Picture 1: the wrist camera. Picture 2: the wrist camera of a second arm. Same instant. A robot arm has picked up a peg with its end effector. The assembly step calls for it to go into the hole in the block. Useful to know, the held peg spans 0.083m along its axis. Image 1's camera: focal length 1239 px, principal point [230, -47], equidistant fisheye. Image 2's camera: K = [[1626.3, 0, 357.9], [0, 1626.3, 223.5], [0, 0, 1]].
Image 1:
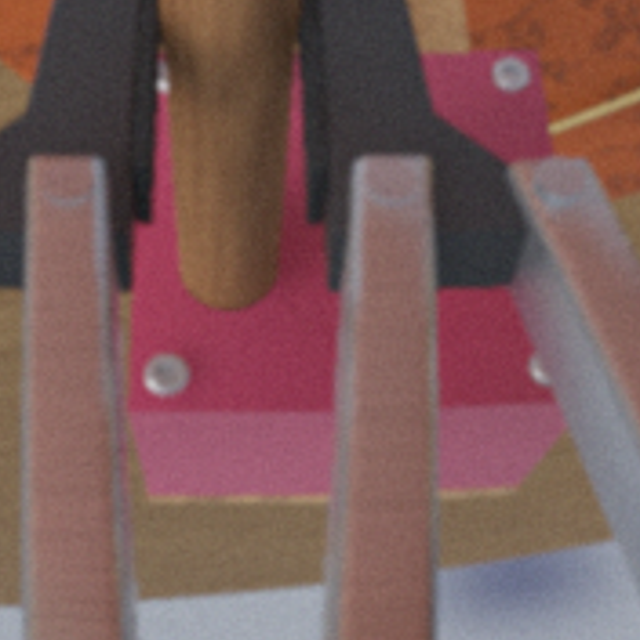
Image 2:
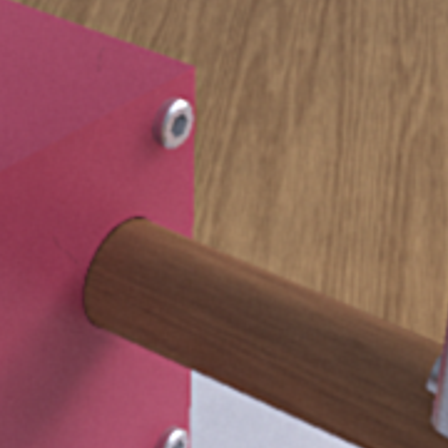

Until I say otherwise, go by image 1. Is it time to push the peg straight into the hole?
Yes. It's lined up and straight, so push it straight in.
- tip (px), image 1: [229, 264]
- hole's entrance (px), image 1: [229, 265]
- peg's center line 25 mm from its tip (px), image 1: [229, 187]
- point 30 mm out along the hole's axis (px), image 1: [229, 170]
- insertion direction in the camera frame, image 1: [0.00, 0.63, 0.78]
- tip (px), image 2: [123, 273]
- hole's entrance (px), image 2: [122, 273]
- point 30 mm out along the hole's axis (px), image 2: [320, 360]
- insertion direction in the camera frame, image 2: [-0.84, -0.33, 0.44]
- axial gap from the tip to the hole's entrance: 0.0002 m
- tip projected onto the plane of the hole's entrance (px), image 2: [122, 273]
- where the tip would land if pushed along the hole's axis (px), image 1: [229, 265]
